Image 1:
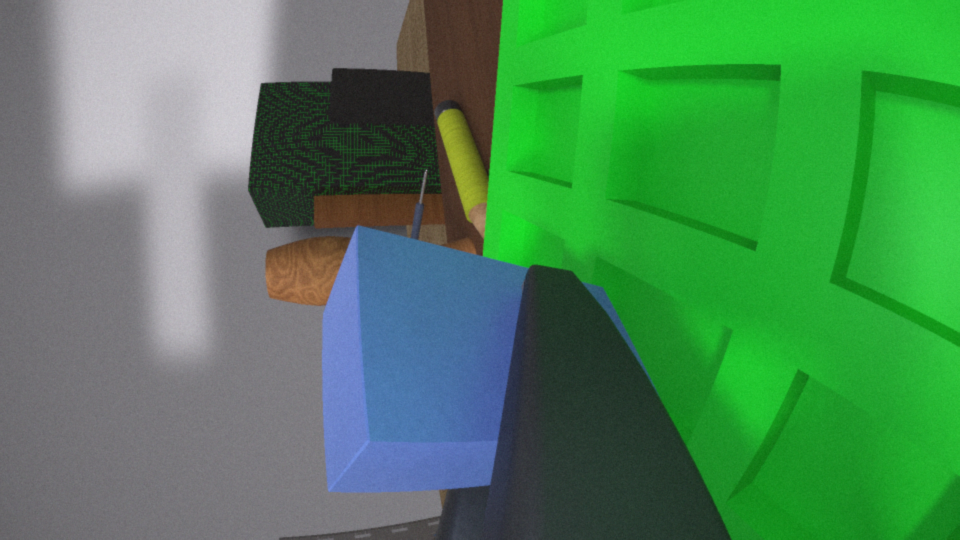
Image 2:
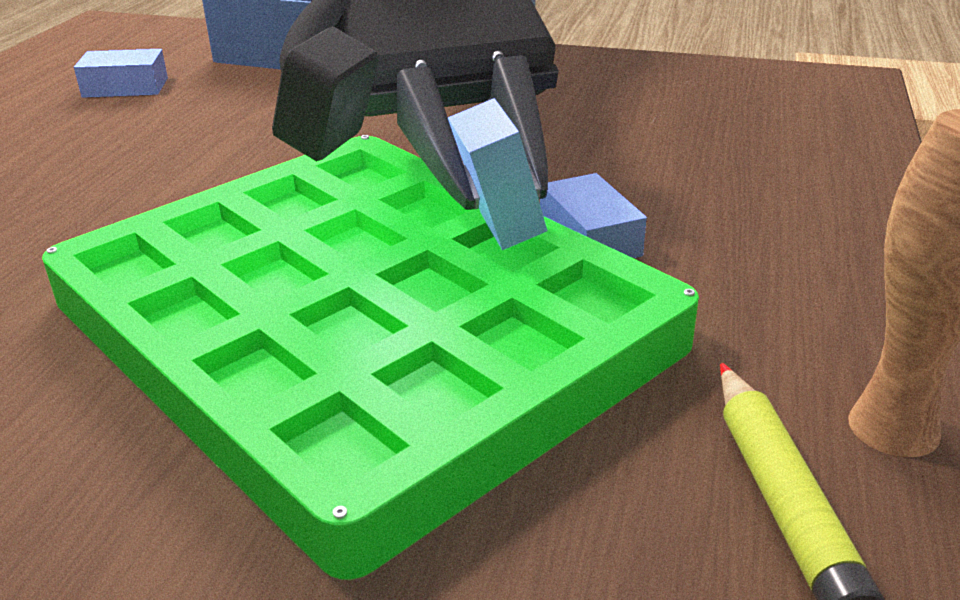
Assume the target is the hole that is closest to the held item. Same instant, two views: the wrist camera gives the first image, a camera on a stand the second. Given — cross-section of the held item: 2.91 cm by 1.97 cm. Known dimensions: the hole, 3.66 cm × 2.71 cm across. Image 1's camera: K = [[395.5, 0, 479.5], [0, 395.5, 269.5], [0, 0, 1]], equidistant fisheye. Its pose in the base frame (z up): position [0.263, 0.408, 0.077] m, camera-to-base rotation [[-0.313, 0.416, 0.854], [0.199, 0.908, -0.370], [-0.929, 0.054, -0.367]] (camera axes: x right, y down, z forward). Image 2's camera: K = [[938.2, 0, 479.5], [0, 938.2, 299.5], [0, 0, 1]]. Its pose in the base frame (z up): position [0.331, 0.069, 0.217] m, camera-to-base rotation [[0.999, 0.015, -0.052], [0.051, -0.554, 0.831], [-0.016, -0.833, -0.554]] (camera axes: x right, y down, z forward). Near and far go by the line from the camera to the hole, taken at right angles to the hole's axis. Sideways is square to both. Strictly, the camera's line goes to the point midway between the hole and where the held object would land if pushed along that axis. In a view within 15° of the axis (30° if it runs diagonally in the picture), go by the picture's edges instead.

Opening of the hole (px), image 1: (638, 351)
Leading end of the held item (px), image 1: (599, 378)
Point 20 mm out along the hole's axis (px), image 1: (552, 370)
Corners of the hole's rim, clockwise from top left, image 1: (596, 255), (733, 330), (679, 460), (575, 363)
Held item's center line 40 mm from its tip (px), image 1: (394, 365)
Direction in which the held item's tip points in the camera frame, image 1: [0.84, 0.20, 0.50]
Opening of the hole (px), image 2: (504, 243)
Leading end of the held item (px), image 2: (513, 221)
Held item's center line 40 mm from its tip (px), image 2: (487, 141)
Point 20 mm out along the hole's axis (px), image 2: (504, 199)
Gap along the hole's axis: 8 mm
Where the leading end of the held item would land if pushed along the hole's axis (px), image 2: (513, 239)
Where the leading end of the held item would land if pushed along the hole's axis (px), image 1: (631, 370)
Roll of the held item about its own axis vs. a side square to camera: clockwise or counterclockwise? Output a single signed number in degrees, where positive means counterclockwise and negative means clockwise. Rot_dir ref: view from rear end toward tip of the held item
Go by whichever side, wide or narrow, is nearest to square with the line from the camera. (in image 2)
8.5
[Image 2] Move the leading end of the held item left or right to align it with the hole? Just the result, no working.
Left
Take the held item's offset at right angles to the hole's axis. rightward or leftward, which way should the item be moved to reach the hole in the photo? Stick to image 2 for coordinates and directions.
leftward
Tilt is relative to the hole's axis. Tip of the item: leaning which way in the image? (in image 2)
Right
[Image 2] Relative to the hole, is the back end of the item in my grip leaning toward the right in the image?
No
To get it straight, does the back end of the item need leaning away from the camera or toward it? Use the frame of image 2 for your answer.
Away from the camera
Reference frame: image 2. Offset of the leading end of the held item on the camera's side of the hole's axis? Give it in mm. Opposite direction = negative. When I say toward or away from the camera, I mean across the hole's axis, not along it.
-3
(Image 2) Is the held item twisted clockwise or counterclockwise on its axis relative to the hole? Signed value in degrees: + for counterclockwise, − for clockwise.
-26.4
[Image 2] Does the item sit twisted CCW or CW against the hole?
It sits twisted 26.4° CW.
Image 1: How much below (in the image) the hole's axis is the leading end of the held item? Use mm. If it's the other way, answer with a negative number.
3
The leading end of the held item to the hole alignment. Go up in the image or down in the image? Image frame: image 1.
Up
